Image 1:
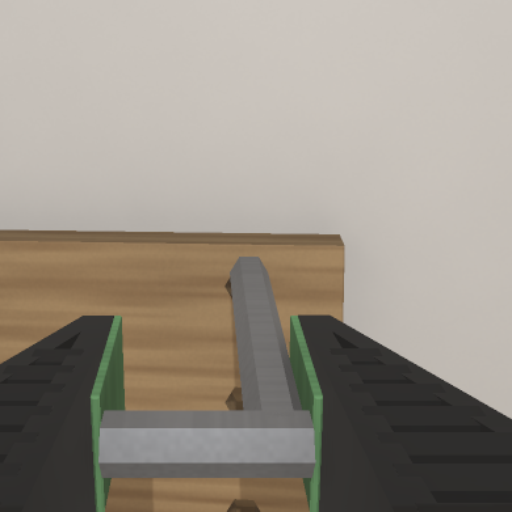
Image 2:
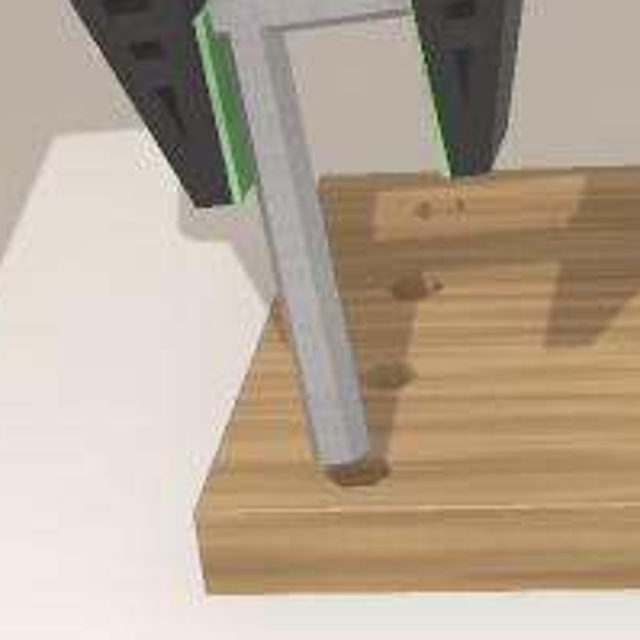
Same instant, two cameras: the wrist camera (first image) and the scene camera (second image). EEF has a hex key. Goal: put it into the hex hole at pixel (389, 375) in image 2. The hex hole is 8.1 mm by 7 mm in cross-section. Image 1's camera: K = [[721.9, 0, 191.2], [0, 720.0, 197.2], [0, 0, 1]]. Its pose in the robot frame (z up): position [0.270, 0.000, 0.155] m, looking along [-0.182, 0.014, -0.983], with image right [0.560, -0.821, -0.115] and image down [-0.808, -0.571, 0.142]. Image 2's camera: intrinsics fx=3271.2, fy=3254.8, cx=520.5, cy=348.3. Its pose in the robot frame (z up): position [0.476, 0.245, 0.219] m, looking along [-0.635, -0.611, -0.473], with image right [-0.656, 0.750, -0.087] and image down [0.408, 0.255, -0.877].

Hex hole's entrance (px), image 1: (244, 403)
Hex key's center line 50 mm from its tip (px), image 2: (261, 75)
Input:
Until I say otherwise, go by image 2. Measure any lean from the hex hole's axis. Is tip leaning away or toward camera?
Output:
toward
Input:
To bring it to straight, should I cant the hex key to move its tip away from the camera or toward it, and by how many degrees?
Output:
Tip away from the camera, 7°
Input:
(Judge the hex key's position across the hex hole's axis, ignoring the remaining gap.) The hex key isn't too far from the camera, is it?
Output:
No, it isn't.
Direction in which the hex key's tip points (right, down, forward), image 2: [0.17, 0.92, 0.36]
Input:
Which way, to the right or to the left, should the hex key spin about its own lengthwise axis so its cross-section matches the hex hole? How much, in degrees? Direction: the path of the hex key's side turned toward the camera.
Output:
0 deg
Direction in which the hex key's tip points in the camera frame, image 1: [0.02, -0.24, 0.97]
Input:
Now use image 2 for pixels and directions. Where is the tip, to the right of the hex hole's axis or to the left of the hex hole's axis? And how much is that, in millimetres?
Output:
Left, 7.3 mm
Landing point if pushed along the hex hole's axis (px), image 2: (346, 491)
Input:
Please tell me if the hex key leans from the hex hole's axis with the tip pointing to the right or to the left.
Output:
Right
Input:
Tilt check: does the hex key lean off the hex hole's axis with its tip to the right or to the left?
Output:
Right
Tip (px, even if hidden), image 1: (248, 271)
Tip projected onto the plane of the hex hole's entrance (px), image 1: (249, 265)
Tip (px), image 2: (342, 456)
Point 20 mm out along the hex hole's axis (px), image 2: (373, 241)
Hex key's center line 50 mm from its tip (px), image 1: (272, 405)
